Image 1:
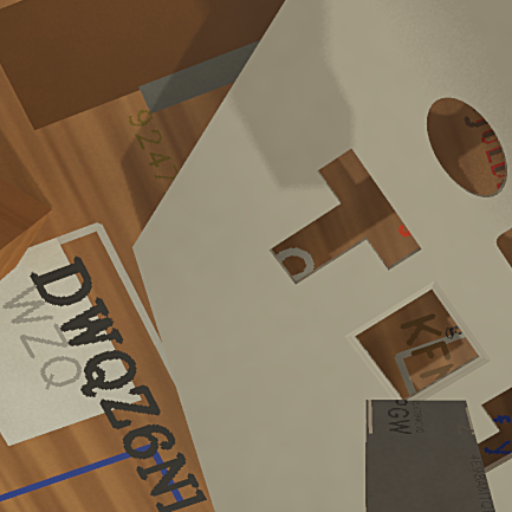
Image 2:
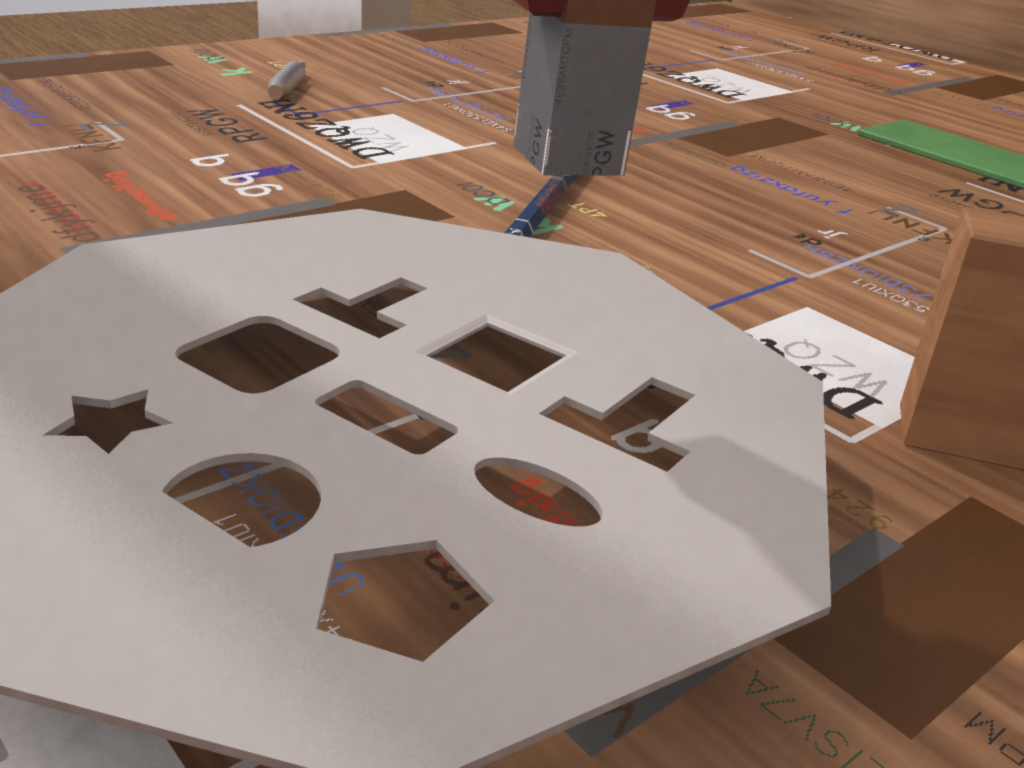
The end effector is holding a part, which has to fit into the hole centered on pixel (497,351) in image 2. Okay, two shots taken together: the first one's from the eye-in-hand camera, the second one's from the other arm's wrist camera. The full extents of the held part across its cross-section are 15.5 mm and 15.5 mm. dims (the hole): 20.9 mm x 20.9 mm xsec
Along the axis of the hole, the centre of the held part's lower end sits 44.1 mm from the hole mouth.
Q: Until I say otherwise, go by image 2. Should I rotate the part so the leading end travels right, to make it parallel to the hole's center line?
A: yes

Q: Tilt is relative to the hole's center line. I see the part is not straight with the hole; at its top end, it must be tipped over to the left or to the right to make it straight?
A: It must be tipped to the left.

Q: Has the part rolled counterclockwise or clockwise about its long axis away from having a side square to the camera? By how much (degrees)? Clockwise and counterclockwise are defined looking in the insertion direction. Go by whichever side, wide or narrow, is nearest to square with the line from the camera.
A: 25° counterclockwise

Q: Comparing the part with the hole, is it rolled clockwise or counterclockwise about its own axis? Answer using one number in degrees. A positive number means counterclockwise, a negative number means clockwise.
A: -34

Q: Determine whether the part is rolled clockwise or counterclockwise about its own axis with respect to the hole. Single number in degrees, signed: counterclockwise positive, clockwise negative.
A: -34

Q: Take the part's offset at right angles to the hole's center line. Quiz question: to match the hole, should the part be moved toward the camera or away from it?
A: Away from it

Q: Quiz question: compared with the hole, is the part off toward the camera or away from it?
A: Toward it

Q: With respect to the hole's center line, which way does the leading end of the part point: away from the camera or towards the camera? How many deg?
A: 0°
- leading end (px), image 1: x=414, y=442
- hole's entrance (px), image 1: x=417, y=348
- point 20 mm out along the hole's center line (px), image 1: x=430, y=403
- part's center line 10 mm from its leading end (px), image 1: x=420, y=490
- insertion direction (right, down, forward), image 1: [-0.02, -0.25, 0.97]
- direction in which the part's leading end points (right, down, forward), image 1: [0.01, -0.24, 0.97]
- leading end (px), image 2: x=567, y=160
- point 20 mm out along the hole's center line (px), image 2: x=505, y=263
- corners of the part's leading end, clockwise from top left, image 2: x=513, y=146, x=589, y=147, x=624, y=175, x=543, y=175
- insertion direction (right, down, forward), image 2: [-0.08, 0.86, 0.50]
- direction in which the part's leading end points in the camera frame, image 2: [-0.12, 0.86, 0.50]
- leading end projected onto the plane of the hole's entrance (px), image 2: x=543, y=372
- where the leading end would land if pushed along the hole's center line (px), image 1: x=390, y=308

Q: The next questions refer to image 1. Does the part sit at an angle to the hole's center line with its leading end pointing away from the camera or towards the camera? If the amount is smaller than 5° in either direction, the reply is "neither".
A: neither
